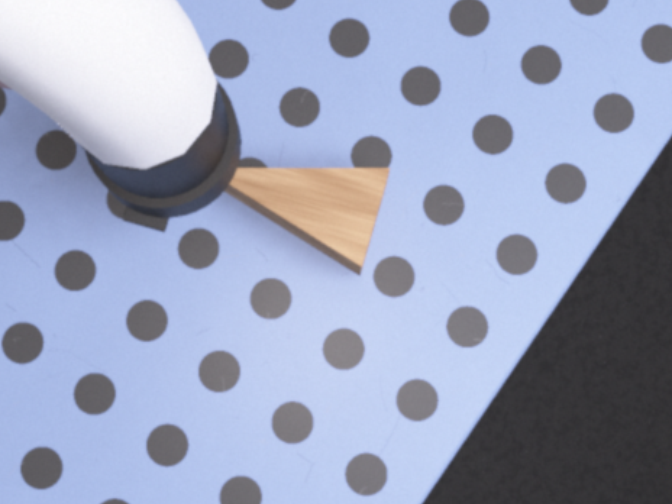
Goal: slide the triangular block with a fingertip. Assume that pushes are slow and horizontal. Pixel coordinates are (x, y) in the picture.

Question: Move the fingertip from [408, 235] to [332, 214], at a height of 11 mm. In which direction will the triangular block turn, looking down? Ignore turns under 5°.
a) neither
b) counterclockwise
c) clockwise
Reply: a

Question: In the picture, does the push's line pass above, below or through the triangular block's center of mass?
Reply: Through it

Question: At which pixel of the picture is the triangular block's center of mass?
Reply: [318, 207]

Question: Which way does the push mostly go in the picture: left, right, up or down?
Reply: left
